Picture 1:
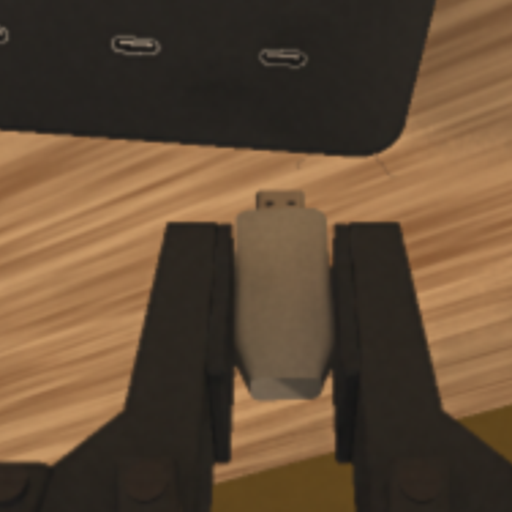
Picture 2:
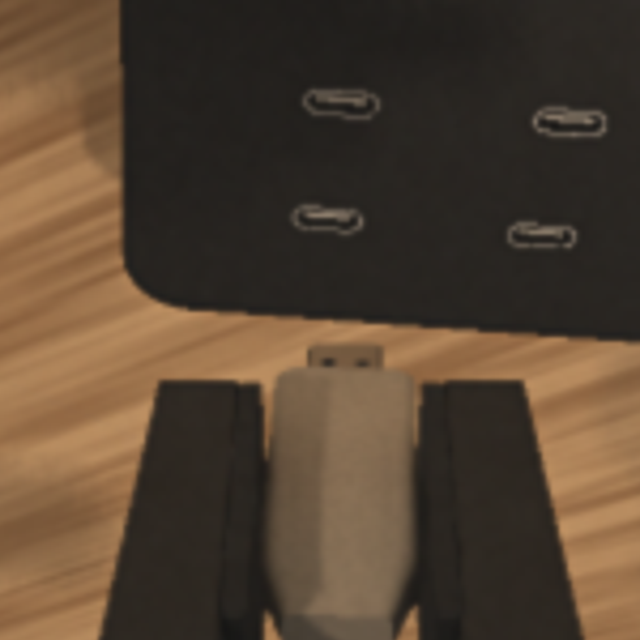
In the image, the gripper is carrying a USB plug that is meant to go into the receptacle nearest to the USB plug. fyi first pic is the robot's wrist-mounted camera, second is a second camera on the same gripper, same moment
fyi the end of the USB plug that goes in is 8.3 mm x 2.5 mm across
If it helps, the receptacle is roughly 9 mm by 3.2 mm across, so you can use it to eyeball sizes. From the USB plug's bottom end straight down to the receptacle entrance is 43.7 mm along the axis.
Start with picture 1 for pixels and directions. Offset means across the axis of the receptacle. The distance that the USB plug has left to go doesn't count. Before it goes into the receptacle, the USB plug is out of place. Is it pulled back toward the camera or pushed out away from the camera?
Pulled back
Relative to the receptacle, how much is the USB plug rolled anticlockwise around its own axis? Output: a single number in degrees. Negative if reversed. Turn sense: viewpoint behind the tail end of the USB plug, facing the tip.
6
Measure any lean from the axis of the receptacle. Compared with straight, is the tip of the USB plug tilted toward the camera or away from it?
The tip is tilted 2° toward the camera.
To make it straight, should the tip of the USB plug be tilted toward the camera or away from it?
The tip should be tilted 2° away from the camera.
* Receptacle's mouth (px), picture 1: (283, 57)
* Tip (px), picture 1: (279, 194)
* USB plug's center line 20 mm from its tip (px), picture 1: (282, 290)
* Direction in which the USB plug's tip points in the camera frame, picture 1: [-0.02, -0.68, 0.74]
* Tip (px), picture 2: (346, 350)
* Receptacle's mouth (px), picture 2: (341, 103)
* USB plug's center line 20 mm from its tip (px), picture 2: (342, 489)
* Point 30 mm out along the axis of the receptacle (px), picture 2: (341, 249)
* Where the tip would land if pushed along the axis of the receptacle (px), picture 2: (345, 120)
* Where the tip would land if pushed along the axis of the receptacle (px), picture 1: (280, 47)
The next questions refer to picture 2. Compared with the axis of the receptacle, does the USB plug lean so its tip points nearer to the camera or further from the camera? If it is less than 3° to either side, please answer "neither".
neither
